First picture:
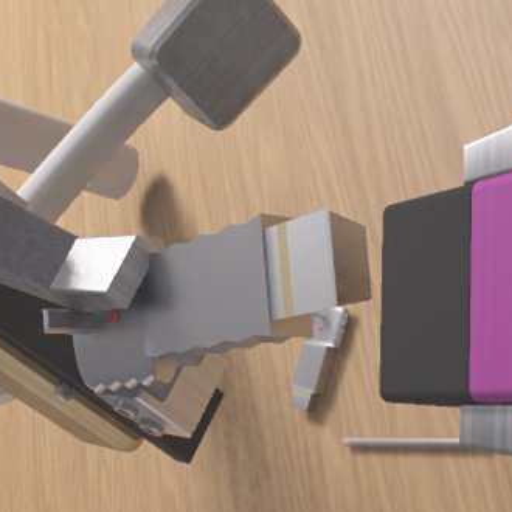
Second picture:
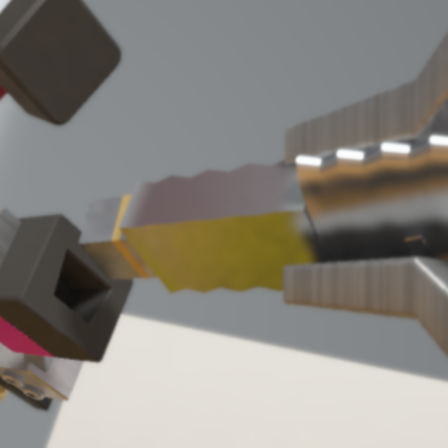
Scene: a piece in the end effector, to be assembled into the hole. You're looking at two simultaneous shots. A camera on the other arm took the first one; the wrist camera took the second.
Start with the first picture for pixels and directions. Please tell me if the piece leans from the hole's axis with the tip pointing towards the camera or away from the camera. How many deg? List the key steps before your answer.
Tip at (351, 259)
50 mm back along its center line: (108, 323)
If it were straight, that would be at (127, 305)
The difference has a component of 22.4 px towards the camera
At about 4.49 px/mm, that's 22.4 / 4.49 = 5.0 mm
Its back end leans asin(5.0 / 50) = 6° that way, so its tip points away from the camera
=> away, 6°

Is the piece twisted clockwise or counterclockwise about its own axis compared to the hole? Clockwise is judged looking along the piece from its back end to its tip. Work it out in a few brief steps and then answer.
Across its tip, its midline runs from (347, 214) to (355, 305)
Matched to the hole, that would run from (349, 215) to (353, 304)
So it's rolled about 4° clockwise
=> clockwise

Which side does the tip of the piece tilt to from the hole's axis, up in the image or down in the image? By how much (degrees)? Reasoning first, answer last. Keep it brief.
Tip at (351, 259)
50 mm back along its center line: (108, 323)
If it were straight, that would be at (127, 305)
The difference has a component of 15.0 px down in the image
At about 5.44 px/mm, that's 15.0 / 5.44 = 2.8 mm
Its back end leans asin(2.8 / 50) = 3° that way, so its tip points up in the image
=> up, 3°

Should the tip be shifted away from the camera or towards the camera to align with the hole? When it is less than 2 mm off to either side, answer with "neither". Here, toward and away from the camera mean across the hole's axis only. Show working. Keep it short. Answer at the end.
The first picture: tip at (351, 259), hole at (429, 310)
The second picture: tip at (101, 243), hole at (81, 290)
Let g be the gap along the axis, d the offset away from the first picture's camera, and s the offset downward in the first picture
s ≈ -7.9 mm
In the first picture it looks 8.3 mm out along the axis: 0.82 g - 0.57 d - 0.02 s = 8.3
In the second picture it looks -7.9 mm across the axis (down is positive): 0.74 d + 0.68 s = -7.9
Solving: g = 7.6 mm, d = -3.4 mm
=> away

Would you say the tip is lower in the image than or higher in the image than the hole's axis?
higher

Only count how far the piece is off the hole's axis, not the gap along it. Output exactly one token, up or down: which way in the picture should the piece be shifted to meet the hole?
down

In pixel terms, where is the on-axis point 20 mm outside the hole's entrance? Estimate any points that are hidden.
(303, 325)

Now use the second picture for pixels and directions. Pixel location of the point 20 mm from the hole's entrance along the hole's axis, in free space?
(176, 292)

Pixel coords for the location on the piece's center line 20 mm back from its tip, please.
(214, 233)

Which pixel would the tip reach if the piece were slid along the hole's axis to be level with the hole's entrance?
(69, 245)

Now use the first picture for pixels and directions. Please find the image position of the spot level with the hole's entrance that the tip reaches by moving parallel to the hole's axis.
(402, 249)
